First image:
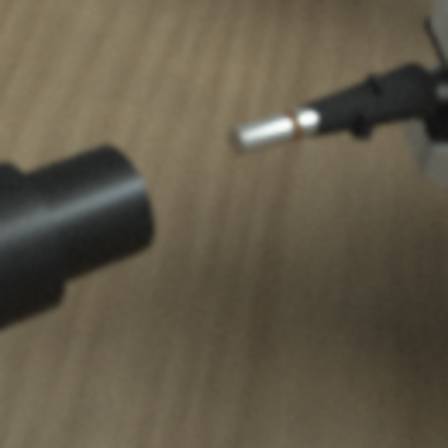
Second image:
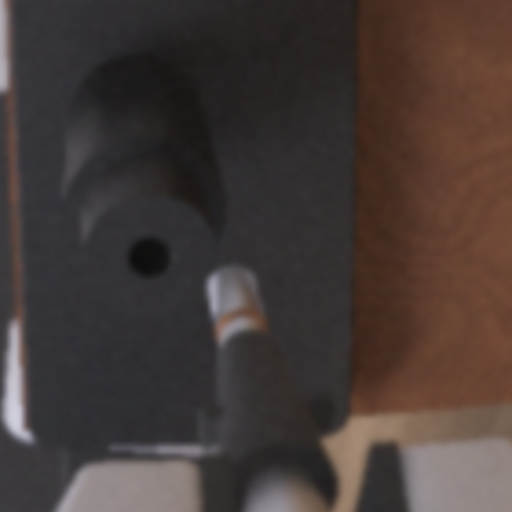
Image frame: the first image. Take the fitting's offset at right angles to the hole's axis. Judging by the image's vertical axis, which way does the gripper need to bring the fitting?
Down
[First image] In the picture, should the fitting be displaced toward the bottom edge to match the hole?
Yes
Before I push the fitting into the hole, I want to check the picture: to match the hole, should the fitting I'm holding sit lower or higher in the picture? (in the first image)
lower
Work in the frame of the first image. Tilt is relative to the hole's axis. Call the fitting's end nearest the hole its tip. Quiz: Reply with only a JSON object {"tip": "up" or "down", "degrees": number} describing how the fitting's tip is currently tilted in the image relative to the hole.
{"tip": "up", "degrees": 4}
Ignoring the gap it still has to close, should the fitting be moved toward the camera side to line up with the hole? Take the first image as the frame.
Yes
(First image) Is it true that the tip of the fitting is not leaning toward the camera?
Yes
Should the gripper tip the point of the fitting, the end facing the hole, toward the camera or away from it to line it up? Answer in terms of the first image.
Toward the camera
